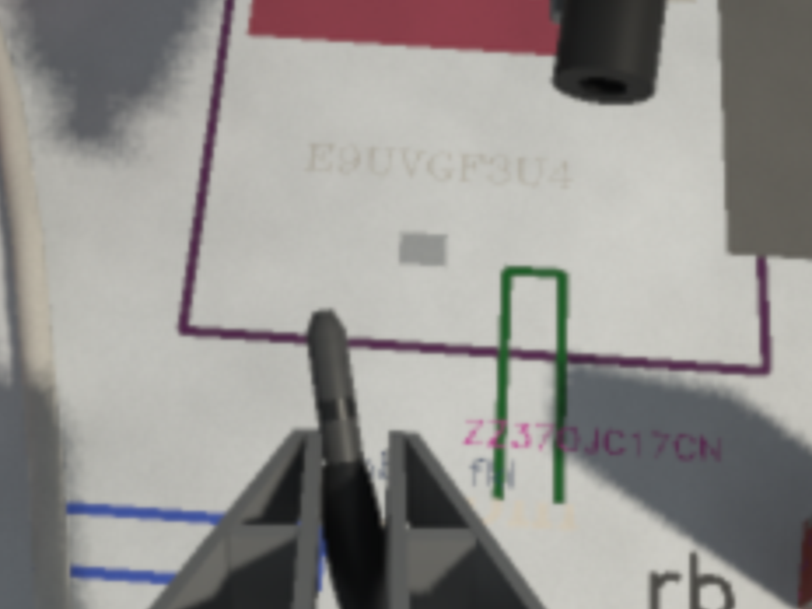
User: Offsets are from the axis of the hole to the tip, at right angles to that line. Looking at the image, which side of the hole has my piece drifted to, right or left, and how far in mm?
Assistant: Left, 26 mm

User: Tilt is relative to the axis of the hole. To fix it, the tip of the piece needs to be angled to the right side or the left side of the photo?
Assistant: It needs to be angled to the right side.

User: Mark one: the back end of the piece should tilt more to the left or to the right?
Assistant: left

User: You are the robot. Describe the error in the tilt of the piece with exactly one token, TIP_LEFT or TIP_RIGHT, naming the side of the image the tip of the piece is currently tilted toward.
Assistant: TIP_LEFT

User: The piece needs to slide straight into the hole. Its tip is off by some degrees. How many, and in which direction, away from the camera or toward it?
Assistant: 10.4 degrees, toward the camera.

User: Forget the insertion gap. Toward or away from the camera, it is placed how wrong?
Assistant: Too far away from the camera

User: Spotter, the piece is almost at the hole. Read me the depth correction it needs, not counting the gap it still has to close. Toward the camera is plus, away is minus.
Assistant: +8 mm
